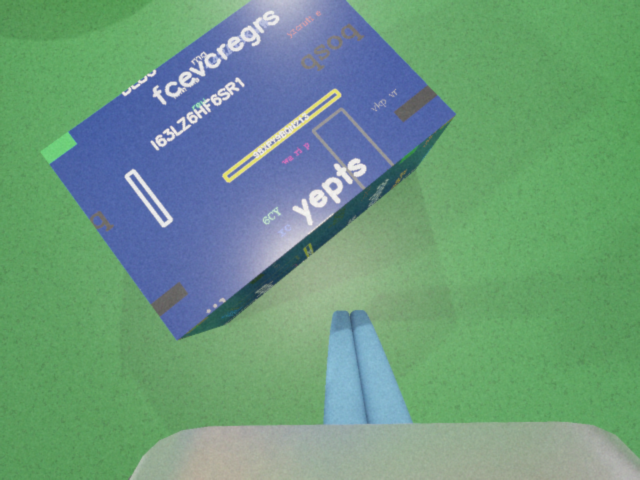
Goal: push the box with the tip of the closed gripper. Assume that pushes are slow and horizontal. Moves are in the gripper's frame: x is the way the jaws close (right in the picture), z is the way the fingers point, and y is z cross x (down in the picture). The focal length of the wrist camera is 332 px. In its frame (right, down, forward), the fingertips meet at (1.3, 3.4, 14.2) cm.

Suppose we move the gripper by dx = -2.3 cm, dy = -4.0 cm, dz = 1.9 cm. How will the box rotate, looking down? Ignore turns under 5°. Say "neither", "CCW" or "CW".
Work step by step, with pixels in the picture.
The push goes from (349, 320) to (294, 219).
In the picture, it goes mostly up.
The center of mass is at (262, 162). Projected to the push's height, it's at (269, 177).
The push's line passes through the center of mass.
Pushing up, through the center of mass, slides it with almost no turn.
Answer: neither

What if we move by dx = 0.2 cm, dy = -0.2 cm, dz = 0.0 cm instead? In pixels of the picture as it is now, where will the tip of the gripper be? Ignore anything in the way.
(354, 316)
